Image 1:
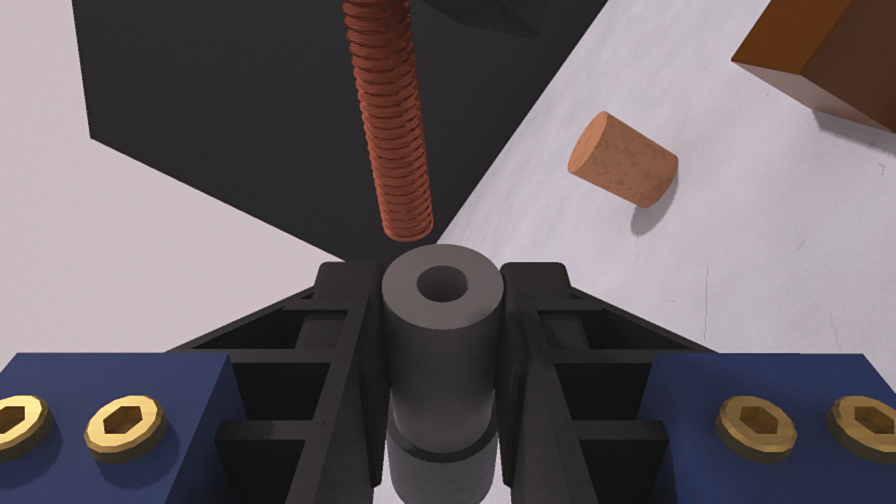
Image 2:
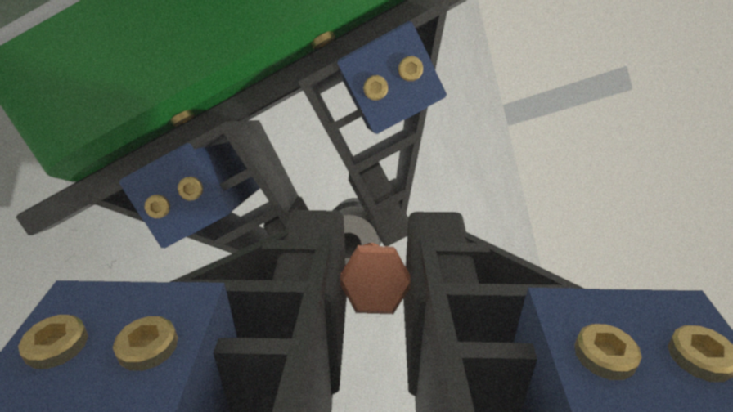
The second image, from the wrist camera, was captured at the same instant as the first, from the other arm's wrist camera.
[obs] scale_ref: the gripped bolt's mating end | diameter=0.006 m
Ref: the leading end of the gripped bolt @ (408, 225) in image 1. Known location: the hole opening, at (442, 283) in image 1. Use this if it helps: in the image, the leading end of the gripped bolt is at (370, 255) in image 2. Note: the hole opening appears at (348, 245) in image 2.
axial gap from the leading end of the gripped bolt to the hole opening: 6 mm

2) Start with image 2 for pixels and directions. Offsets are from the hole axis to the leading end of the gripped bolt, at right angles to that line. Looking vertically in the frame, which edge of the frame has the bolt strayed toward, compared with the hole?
The bottom edge

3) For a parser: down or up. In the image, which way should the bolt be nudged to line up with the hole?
up

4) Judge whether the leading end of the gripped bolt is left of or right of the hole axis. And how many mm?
right, 5 mm

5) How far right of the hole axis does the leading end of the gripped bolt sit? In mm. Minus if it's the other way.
5
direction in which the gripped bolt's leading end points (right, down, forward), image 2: [-0.01, 0.01, 1.00]
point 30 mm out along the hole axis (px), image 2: (338, 272)
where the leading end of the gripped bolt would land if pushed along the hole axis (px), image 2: (370, 251)

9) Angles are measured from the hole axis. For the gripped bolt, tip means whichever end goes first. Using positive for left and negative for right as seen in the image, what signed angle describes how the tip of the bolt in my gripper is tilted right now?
2°

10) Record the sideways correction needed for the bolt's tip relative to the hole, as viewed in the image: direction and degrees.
Right, 2°

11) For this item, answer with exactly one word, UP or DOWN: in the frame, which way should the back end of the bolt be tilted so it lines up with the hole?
DOWN
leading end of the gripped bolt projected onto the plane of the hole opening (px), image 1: (410, 262)
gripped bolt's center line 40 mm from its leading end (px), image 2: (375, 281)
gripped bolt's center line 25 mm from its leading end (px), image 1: (377, 14)
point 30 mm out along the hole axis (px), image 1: (443, 31)
